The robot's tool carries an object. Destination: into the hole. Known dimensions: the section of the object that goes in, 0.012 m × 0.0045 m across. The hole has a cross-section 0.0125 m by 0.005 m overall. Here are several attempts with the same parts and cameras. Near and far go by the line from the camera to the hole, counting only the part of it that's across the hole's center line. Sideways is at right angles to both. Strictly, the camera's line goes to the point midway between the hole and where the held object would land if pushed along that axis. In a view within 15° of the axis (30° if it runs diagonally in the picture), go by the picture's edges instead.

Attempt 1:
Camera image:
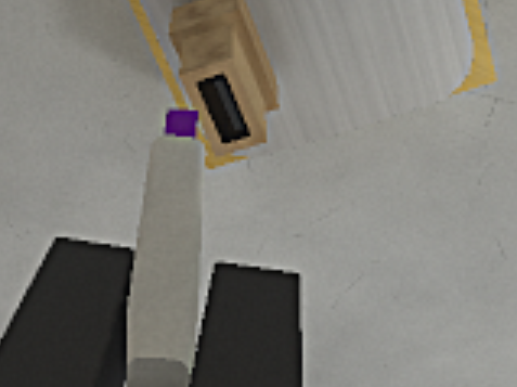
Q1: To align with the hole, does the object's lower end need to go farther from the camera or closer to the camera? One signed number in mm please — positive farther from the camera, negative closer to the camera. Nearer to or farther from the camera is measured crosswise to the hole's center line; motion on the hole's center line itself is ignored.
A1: 0.6

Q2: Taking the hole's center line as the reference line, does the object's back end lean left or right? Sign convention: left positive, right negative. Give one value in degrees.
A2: 0

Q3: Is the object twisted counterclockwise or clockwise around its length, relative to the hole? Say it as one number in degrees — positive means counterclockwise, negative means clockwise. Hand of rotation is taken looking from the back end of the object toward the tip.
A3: -25

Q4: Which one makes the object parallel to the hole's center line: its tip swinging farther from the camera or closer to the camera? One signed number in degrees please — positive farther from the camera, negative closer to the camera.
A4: 0

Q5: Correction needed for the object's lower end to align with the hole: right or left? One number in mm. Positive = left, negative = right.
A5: -6.3

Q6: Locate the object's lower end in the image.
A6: (180, 143)

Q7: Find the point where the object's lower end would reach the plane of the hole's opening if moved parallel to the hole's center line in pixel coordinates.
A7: (184, 103)

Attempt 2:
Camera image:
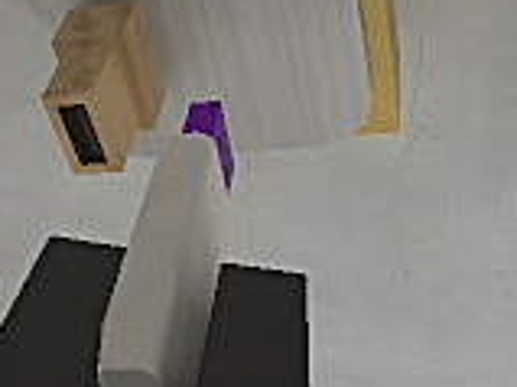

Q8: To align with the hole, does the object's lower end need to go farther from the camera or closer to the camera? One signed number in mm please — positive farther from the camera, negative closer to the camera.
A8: 14.0

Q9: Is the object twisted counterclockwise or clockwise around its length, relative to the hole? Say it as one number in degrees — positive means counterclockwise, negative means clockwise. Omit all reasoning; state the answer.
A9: -2

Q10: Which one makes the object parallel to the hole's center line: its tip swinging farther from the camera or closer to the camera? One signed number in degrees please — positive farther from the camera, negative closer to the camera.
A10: -5

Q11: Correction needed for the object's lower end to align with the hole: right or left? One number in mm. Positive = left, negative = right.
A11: 19.0

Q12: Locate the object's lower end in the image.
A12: (213, 135)

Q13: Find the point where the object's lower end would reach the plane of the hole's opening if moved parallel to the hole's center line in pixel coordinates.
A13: (219, 112)

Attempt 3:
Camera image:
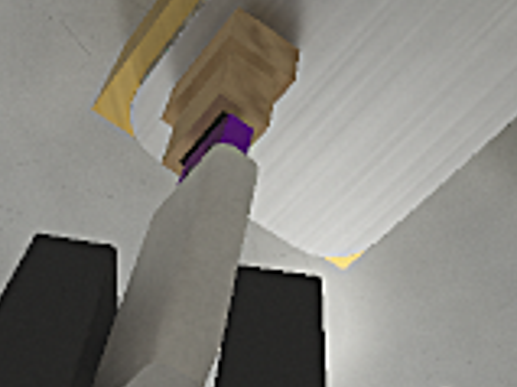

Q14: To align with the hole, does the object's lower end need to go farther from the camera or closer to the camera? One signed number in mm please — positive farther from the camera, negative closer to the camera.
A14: 1.7

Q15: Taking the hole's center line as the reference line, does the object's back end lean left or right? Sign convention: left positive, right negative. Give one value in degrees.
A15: 1

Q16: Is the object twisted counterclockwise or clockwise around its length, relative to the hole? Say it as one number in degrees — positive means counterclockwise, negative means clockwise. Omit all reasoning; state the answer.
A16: -1

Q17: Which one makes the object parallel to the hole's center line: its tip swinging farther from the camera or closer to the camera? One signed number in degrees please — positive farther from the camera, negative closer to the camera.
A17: -2

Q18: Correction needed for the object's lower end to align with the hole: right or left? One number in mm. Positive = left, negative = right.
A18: 0.8

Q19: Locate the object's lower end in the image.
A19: (218, 146)

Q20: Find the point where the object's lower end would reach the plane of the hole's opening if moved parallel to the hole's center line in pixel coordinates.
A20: (220, 138)

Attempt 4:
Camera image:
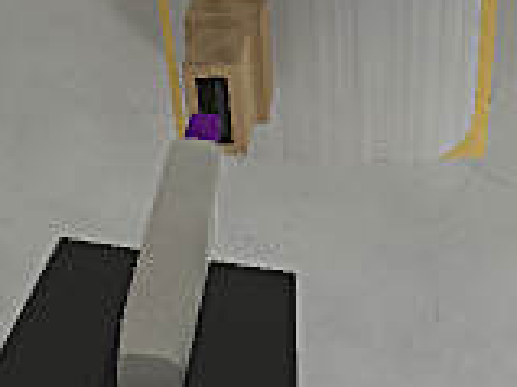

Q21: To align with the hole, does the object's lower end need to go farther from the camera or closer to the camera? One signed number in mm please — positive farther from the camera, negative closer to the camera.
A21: 0.0

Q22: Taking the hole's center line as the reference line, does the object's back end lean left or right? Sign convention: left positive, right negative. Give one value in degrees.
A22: -2

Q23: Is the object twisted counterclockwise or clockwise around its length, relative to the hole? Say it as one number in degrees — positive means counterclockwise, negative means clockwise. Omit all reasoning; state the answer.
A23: -10

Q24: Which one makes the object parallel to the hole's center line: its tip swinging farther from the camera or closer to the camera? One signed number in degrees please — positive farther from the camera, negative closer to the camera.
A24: -3

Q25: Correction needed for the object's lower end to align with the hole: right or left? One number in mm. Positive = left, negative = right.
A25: -0.1

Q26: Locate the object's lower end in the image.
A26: (203, 147)

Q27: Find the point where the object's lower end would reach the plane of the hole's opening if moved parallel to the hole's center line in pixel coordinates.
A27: (214, 111)

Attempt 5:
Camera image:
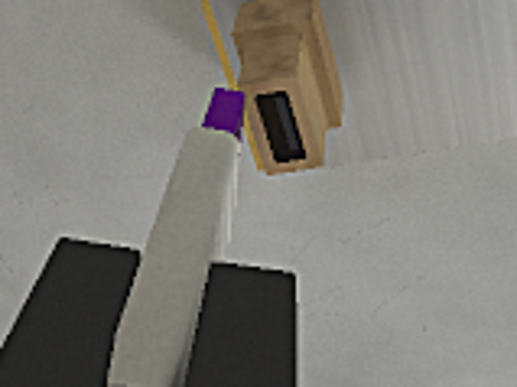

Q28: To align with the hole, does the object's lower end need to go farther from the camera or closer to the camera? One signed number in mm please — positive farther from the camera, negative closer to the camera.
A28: 1.2

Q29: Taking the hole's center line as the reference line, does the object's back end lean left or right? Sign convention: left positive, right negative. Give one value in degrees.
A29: 3

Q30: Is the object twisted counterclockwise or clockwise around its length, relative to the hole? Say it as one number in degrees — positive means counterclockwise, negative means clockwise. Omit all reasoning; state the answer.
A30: -21

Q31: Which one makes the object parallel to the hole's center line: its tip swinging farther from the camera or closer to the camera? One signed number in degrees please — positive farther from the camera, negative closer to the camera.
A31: 6

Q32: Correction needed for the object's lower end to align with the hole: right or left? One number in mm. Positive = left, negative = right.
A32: -7.7

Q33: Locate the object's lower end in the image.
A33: (228, 121)

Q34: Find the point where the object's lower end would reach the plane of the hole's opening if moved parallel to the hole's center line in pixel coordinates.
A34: (230, 111)
